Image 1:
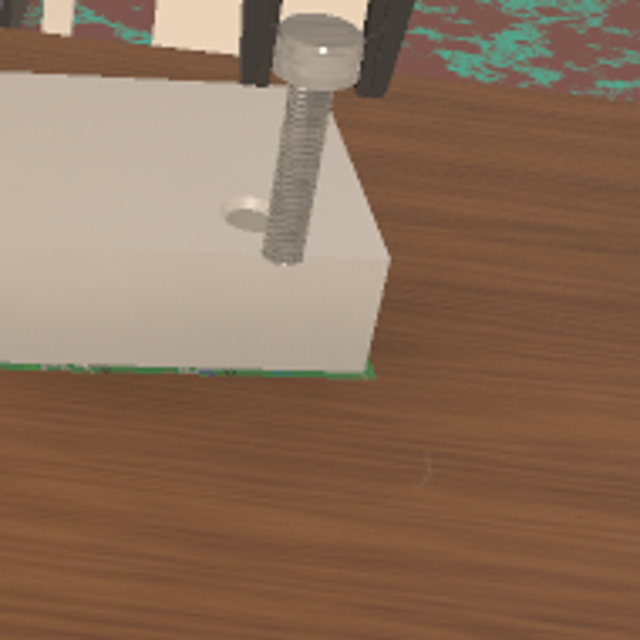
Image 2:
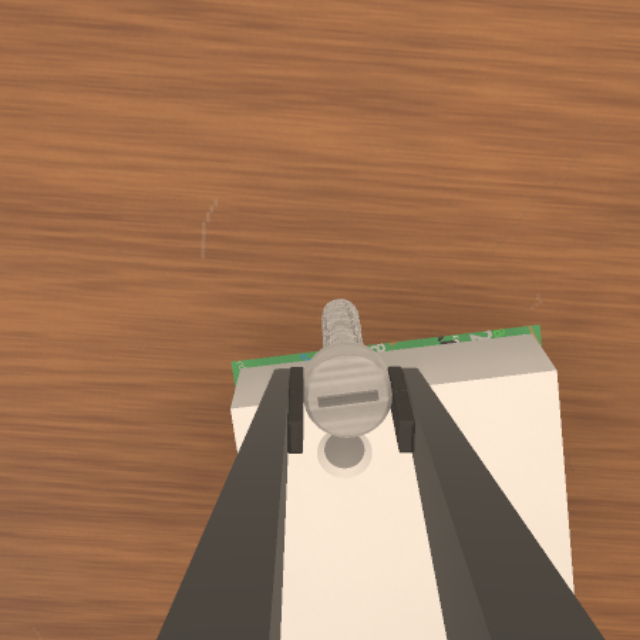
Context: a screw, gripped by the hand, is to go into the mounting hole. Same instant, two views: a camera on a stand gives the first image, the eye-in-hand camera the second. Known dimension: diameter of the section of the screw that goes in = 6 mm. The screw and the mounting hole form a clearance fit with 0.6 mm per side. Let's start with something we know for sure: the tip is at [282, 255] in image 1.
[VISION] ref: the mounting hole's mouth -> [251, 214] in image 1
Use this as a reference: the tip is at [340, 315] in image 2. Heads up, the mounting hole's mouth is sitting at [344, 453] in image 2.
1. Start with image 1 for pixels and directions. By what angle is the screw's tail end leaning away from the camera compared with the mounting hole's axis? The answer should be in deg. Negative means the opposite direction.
1
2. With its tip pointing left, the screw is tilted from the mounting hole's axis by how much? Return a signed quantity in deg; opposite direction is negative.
-1
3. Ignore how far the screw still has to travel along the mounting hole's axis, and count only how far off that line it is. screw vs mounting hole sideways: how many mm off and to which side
5.4 mm, right
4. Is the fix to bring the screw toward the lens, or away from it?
Away from the lens, 28.8 mm.
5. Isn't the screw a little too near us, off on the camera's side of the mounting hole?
Yes
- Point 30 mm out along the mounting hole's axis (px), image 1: [284, 35]
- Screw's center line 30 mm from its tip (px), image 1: [316, 57]
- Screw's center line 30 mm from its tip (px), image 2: [346, 387]
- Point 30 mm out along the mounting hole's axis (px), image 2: [348, 539]
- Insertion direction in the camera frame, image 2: [0.01, -0.23, 0.97]
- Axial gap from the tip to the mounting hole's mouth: 11.6 mm
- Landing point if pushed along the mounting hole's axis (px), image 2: [339, 296]
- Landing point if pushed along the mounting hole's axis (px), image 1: [268, 325]
